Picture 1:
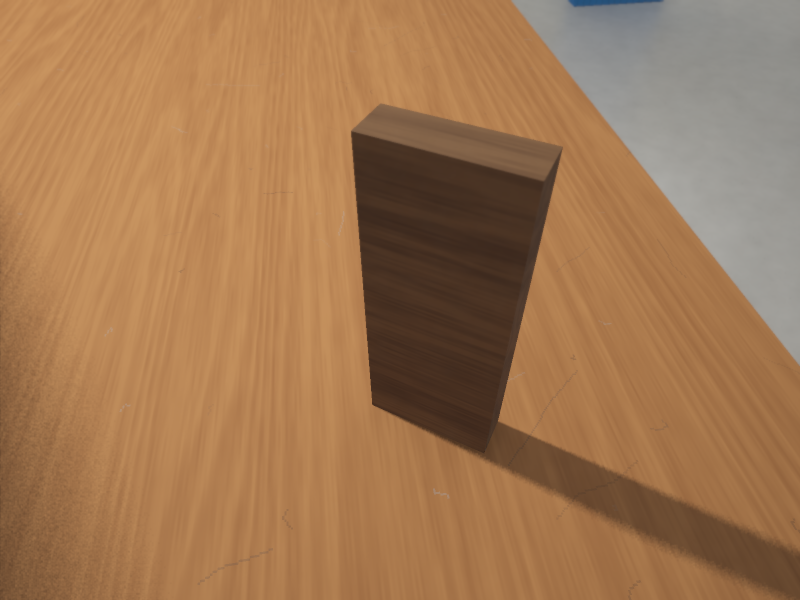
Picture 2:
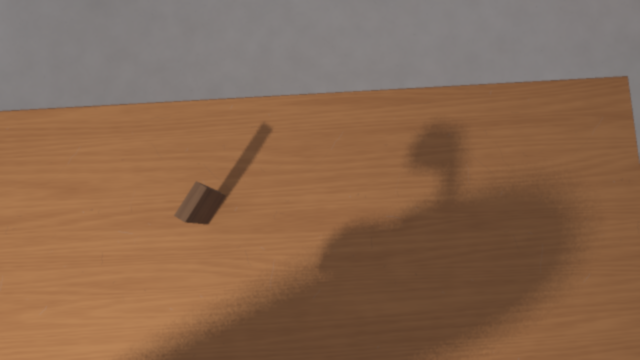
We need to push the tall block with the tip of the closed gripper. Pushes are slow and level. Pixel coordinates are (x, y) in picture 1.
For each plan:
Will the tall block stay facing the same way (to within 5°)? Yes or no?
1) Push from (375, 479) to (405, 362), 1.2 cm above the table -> No
